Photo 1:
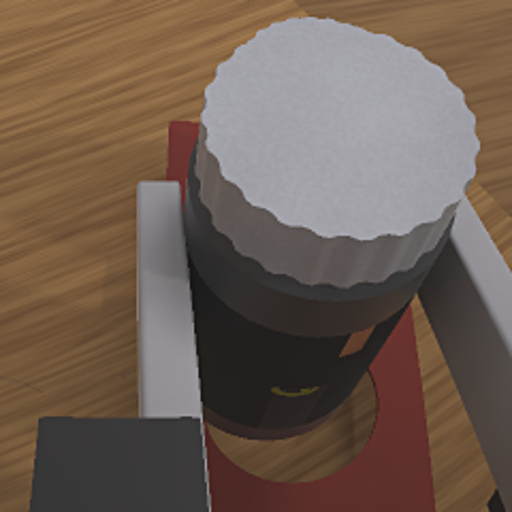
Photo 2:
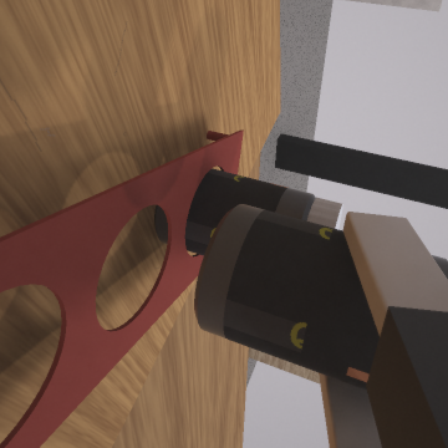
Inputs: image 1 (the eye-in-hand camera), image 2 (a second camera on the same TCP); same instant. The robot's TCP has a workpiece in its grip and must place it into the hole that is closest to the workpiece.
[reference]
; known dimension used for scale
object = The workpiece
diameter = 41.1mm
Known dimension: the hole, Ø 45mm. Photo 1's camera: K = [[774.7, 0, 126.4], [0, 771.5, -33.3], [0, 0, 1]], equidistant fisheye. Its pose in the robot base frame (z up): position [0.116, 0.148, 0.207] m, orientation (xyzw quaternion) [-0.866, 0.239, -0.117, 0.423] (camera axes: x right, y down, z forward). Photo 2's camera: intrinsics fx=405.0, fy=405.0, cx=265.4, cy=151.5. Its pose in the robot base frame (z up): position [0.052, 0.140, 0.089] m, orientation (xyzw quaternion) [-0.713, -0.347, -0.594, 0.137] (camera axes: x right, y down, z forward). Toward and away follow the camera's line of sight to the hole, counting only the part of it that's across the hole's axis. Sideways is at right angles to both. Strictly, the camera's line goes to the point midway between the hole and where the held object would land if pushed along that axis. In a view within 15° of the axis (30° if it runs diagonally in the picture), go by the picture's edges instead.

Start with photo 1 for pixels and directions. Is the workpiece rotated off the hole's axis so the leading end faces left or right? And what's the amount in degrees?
0.0°

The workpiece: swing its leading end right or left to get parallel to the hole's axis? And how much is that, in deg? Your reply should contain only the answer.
0.0°

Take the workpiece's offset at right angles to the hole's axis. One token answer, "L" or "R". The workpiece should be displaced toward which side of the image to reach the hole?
R

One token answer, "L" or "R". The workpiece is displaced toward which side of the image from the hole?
L

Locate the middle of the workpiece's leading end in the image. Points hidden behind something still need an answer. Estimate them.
x=264, y=355

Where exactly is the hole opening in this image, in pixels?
x=291, y=400

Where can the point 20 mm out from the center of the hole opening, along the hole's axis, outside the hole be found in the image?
x=307, y=371

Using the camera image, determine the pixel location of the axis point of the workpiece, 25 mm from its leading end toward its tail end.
x=282, y=305

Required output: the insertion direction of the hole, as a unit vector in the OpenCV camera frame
[0.00, 0.79, 0.62]

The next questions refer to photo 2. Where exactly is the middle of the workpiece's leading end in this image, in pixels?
x=221, y=263

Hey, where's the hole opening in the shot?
x=139, y=266

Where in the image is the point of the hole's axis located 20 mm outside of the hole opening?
x=189, y=282

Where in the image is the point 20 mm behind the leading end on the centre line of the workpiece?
x=278, y=281

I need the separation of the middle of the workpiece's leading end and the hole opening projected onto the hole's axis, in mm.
31

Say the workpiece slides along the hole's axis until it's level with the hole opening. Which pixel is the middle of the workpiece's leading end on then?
x=139, y=237

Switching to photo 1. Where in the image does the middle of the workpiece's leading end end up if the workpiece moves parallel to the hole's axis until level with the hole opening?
x=245, y=402

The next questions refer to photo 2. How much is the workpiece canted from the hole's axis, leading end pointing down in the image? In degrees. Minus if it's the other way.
0.0

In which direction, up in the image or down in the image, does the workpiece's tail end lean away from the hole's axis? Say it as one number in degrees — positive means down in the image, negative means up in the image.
0.0
